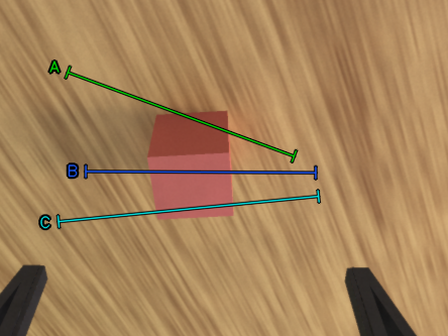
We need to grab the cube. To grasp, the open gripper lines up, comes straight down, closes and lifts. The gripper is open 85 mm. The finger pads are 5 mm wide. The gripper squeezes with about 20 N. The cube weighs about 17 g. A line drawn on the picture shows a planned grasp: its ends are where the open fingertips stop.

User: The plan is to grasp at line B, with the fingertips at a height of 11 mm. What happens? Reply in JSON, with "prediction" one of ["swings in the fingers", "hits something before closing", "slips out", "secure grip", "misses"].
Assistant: {"prediction": "secure grip"}
